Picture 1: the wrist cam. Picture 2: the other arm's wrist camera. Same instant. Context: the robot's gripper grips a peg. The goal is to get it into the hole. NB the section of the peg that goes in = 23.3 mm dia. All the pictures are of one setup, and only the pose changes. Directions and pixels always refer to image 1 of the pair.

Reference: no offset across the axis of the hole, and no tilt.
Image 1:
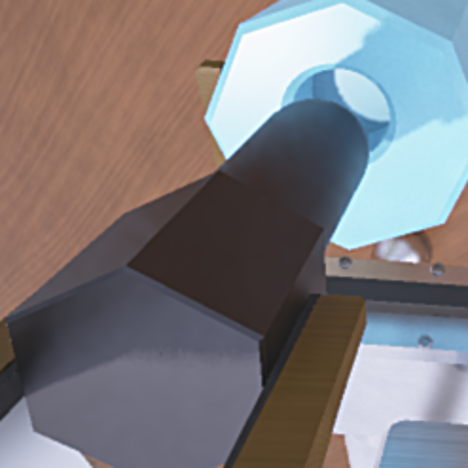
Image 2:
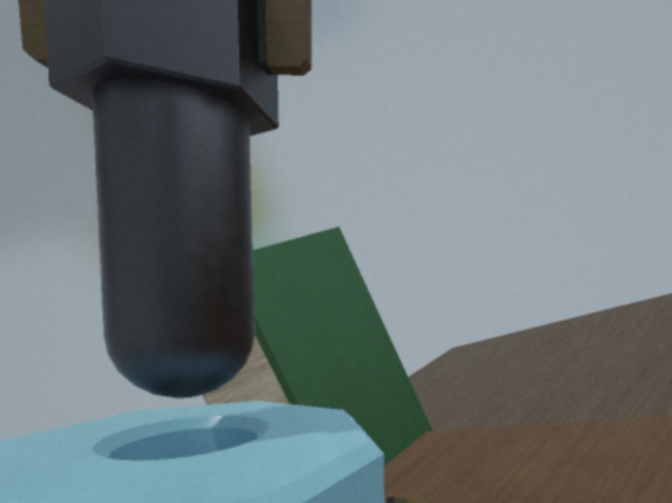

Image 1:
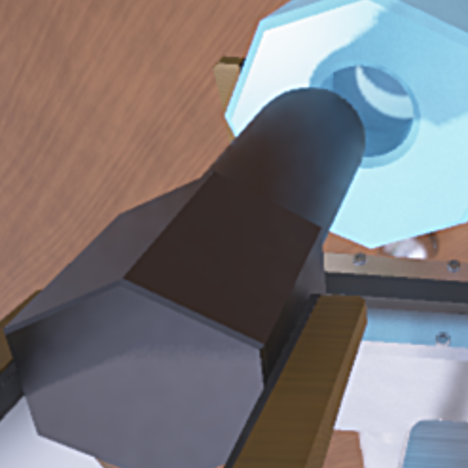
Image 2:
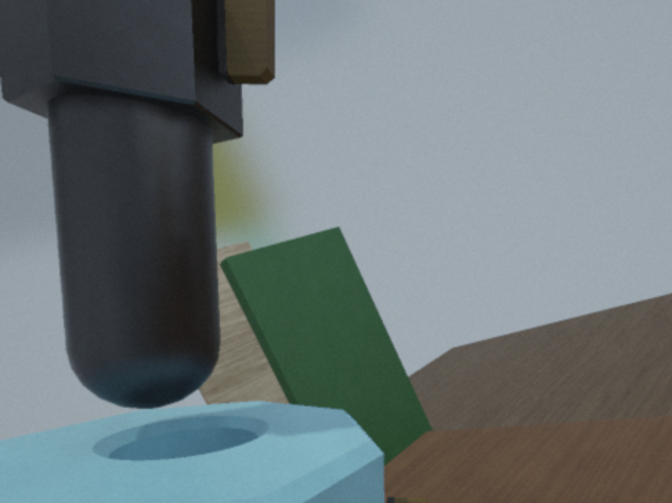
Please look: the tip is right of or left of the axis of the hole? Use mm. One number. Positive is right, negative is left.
-7
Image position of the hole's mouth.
(361, 116)
